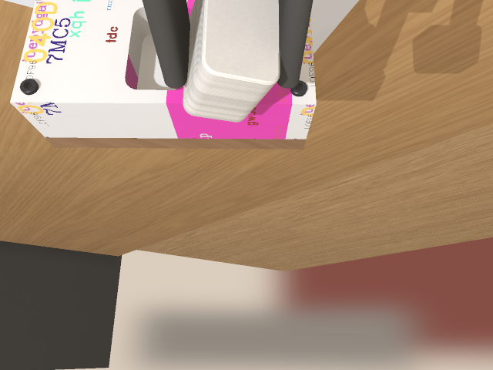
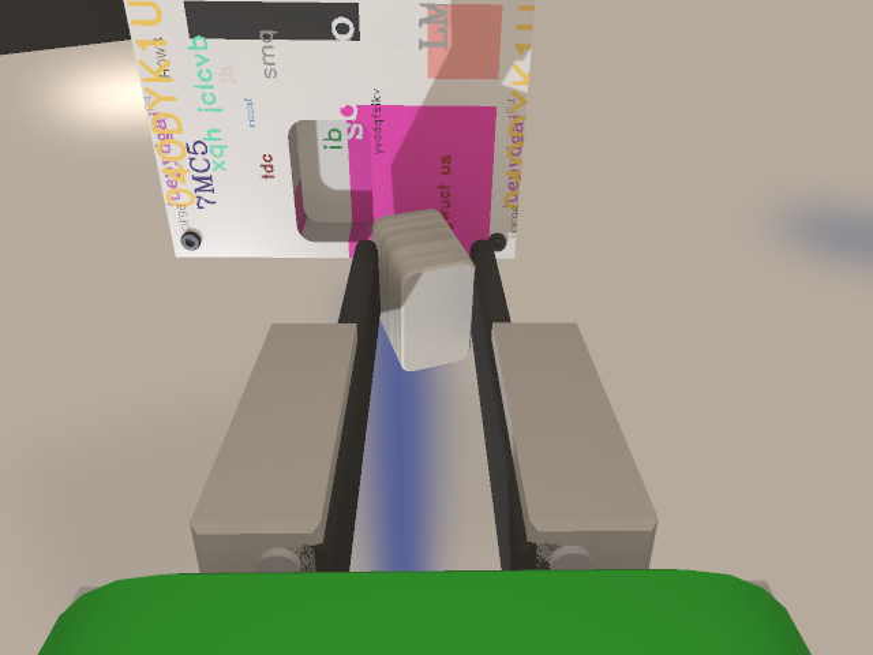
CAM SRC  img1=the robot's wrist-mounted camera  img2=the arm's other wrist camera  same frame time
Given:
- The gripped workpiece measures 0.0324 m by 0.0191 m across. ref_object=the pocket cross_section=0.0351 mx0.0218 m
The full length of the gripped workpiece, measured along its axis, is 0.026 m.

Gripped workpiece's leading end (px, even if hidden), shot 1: (216, 69)
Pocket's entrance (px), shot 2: (332, 184)
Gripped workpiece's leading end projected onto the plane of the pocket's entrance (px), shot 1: (219, 91)

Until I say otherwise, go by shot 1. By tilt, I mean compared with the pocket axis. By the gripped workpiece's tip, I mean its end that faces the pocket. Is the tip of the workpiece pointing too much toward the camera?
No

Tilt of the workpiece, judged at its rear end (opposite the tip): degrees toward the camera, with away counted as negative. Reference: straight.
12.0°
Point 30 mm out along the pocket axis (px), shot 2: (318, 230)
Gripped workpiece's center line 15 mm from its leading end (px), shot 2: (424, 294)
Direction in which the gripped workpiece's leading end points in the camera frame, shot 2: [-0.33, -0.61, 0.72]
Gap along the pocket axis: 11.7 mm
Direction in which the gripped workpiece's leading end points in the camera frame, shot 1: [-0.32, 0.21, 0.92]

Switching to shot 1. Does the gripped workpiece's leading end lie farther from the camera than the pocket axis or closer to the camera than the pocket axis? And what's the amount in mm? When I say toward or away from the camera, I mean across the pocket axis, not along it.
22.1 mm closer

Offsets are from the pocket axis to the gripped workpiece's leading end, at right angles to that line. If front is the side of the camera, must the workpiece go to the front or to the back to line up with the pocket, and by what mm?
To the back, 22.1 mm.
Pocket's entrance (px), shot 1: (161, 46)
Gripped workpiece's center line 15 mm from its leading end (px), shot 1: (231, 41)
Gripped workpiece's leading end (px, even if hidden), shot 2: (406, 262)
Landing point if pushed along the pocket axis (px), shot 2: (407, 243)
